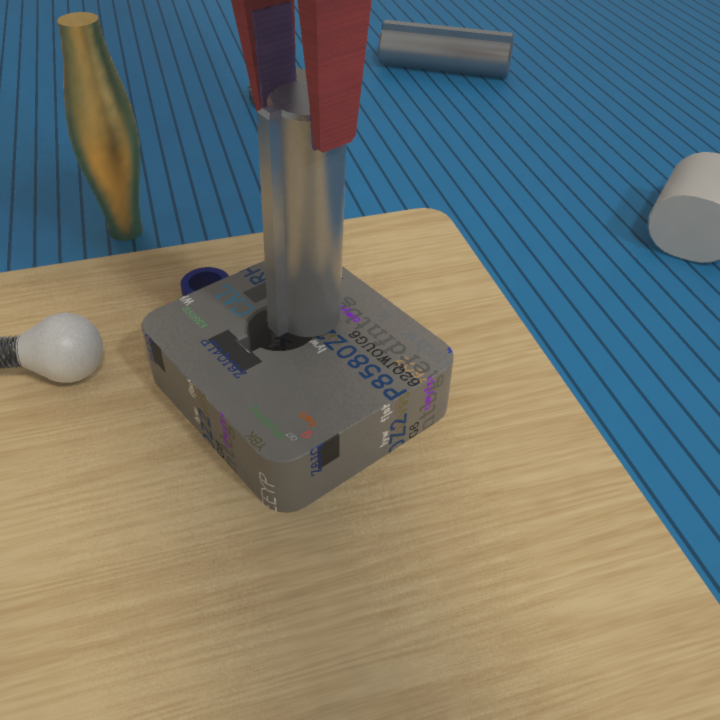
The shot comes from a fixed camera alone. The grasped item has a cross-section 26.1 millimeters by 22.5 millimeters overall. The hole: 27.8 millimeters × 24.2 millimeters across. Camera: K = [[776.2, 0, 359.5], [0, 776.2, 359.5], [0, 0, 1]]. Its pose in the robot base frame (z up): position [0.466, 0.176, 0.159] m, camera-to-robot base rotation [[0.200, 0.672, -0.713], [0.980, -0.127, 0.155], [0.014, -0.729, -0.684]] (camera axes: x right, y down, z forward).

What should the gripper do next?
Swing the grasped item's back end 2° away from the camera, pivoting on its tip. Shift the grasped item 10 mm left and 2 mm towards the camera. Then push it straight in.
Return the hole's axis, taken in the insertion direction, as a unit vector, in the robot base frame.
[0.00, 0.00, -1.00]
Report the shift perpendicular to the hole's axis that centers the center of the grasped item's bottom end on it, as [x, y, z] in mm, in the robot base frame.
[1.0, -9.8, 0.0]
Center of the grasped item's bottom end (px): (308, 317)
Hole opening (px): (281, 326)
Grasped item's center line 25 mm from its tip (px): (308, 260)
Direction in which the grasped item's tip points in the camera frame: [-0.04, 0.70, 0.71]
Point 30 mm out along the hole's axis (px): (276, 256)
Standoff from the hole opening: 2 mm
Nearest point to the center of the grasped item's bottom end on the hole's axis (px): (280, 322)
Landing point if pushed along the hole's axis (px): (308, 321)
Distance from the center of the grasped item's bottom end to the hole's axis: 10 mm
